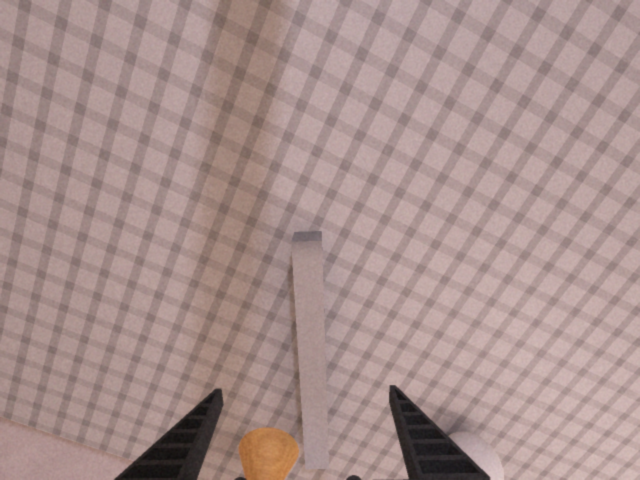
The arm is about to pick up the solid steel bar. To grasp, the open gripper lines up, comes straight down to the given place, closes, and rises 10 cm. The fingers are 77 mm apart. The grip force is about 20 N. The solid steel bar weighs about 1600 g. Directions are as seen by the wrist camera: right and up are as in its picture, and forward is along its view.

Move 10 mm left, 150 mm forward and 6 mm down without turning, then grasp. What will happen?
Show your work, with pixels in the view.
Open fingertips: (262, 321) and (343, 320)
Their height above the table: 15 mm
Way in: clear.
The fingers overlap it by 16 mm from their tips.
Width at the pads: 25 mm
Once gripped, the pads press on it head-on.
Weight: about 1600 g
Center of mass: (312, 358), 42 mm horizontally from the middle of where it's gripped
That's more twist than the pads can resist.
Answer: It swings in the fingers, since they grip too far from its center of mass.
